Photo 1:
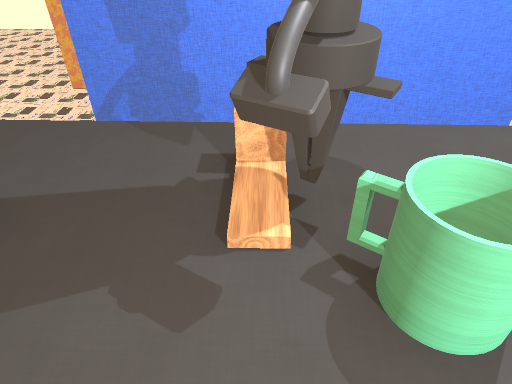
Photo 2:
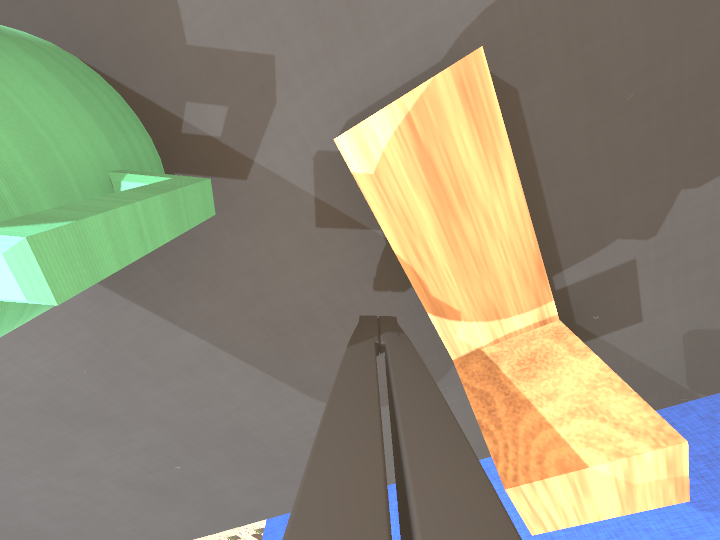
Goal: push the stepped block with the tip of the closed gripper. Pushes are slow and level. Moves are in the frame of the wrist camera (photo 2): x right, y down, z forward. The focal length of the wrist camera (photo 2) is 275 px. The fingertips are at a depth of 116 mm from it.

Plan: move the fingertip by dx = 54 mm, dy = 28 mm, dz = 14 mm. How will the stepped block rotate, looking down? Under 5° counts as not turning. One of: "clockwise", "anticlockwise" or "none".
anticlockwise

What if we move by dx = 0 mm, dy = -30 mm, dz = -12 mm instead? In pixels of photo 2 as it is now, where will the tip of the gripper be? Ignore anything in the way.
(379, 249)

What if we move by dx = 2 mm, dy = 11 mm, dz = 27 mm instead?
(377, 333)

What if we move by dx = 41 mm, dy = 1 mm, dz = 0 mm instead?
(474, 324)

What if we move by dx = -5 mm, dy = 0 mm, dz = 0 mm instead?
(364, 322)

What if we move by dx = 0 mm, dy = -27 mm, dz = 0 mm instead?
(377, 257)

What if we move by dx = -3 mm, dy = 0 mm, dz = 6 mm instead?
(370, 320)
